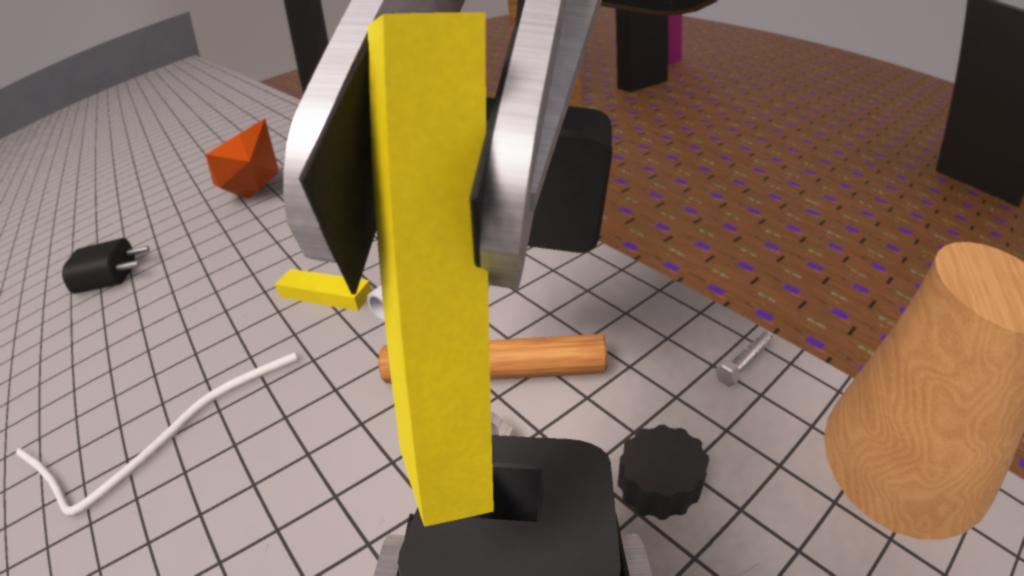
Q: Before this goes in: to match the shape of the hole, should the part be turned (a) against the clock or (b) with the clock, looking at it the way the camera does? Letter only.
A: b

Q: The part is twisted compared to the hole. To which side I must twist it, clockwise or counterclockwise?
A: Clockwise

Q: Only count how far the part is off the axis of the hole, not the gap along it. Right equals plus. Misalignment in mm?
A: -10.1 mm

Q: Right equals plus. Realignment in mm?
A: 10.1 mm

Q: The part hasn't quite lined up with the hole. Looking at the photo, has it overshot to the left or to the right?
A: It has overshot to the left.

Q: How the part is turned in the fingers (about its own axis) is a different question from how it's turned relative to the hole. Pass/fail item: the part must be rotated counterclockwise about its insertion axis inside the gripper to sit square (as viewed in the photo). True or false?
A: False

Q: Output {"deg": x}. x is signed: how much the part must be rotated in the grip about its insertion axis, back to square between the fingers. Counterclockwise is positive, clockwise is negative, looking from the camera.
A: {"deg": -25.8}

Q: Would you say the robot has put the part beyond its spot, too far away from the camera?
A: No

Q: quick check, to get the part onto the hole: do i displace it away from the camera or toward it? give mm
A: away from the camera, 20.4 mm

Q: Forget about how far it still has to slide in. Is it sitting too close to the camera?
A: Yes

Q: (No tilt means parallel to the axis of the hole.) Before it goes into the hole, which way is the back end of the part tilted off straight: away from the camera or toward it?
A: The back end is tilted 7.9° toward the camera.

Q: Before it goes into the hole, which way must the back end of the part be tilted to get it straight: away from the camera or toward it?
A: The back end must be tilted 7.9° away from the camera.

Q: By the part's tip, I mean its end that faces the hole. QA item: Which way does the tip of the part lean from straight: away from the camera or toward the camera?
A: The tip leans 7.9° away from the camera.
